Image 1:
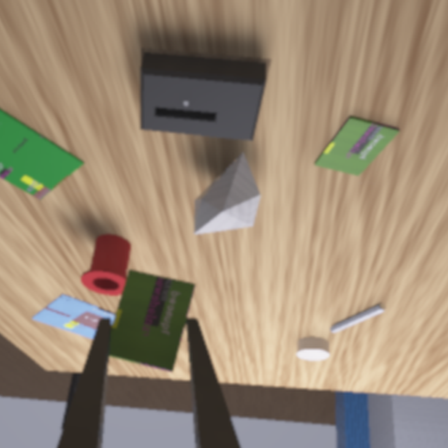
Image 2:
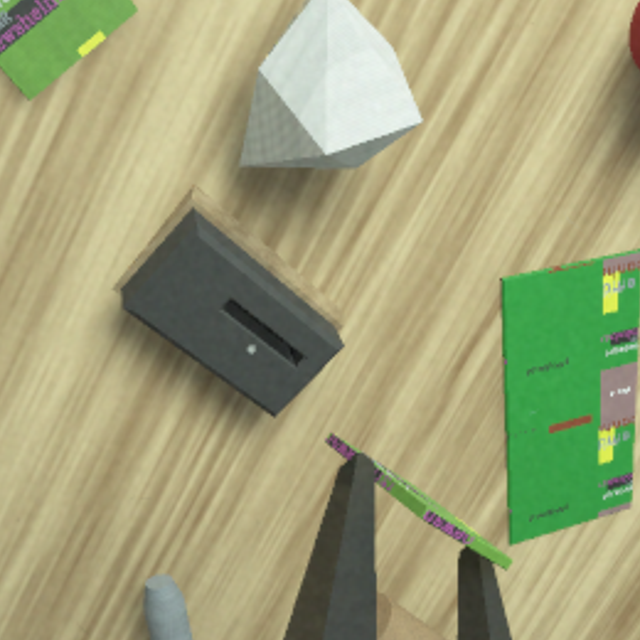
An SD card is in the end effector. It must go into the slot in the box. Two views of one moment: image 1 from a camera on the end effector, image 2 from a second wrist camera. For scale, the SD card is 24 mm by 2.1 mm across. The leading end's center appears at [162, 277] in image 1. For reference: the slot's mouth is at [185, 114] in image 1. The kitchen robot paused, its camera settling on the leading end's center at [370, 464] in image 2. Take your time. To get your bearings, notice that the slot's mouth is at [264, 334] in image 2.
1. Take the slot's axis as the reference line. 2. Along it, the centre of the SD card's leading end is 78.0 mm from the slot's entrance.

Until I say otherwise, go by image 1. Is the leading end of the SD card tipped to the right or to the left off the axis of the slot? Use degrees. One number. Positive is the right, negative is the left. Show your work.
Leading end at [162, 277]
30 mm back along its center line: [139, 357]
If it were straight, that would be at [151, 350]
The difference has a component of 10.8 px to the left
At about 3.09 px/mm, that's 10.8 / 3.09 = 3.5 mm
Its rear end leans asin(3.5 / 30) = 7° that way, so its leading end points to the right
Answer: 7

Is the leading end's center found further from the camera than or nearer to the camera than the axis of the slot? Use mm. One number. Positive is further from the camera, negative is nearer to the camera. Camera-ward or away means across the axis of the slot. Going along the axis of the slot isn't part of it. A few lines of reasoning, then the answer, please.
Image 1: leading end at [162, 277], slot at [185, 114]
Image 2: leading end at [370, 464], slot at [264, 334]
Let g be the gap along the axis, d the offset away from image 1's camera, and s the offset to the right in image 1
s ≈ 0.8 mm
In image 1 it looks 53.2 mm out along the axis: 0.54 g + 0.84 d = 53.2
In image 2 it looks 28.5 mm out along the axis: 0.44 g - 0.42 d - 0.79 s = 28.5
Solving: g = 78.5 mm, d = 12.9 mm
Answer: 12.9

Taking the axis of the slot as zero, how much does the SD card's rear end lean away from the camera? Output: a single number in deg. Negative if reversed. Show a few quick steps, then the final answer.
If it were straight, the SD card would be seen about 51° from end-on
It's seen about 68° from end-on
Its rear end leans 68 - 51 = 17° further from the camera, so its leading end points nearer to the camera
Answer: 17

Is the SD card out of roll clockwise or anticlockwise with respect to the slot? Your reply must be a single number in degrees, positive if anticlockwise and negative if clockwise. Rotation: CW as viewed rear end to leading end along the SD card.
2
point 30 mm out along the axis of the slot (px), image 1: [178, 159]
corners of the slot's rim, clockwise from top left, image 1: [155, 107], [215, 113], [214, 120], [155, 115]
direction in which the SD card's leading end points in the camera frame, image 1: [0.26, -0.92, 0.30]
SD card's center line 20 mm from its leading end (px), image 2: [429, 509]
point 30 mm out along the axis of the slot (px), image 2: [283, 390]
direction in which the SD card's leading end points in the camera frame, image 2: [-0.54, -0.41, 0.73]
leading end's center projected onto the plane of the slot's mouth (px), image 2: [298, 298]
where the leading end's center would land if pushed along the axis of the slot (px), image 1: [182, 140]
